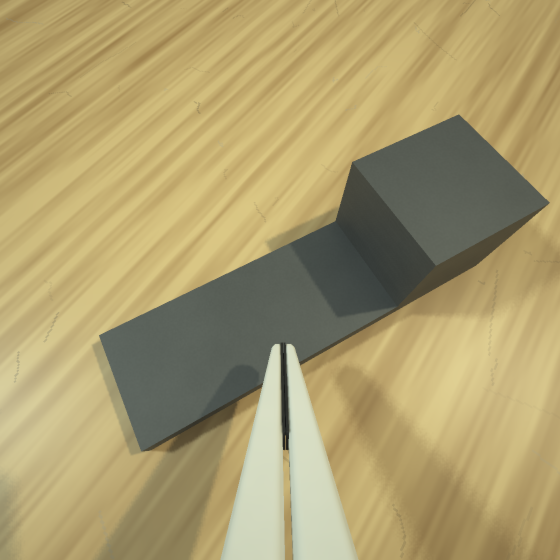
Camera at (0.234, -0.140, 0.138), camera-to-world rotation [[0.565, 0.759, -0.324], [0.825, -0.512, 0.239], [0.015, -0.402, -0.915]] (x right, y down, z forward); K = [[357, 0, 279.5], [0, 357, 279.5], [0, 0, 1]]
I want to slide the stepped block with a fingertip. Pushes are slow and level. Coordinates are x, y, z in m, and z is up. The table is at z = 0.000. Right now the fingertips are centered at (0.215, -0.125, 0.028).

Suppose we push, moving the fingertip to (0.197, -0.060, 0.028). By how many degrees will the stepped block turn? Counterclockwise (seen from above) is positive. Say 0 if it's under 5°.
0

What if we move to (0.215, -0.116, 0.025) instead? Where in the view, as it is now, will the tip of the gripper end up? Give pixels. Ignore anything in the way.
(304, 338)

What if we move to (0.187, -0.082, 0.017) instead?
(329, 237)

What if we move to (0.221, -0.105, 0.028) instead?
(343, 330)

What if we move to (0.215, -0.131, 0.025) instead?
(265, 364)

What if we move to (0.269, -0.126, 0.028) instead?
(396, 523)
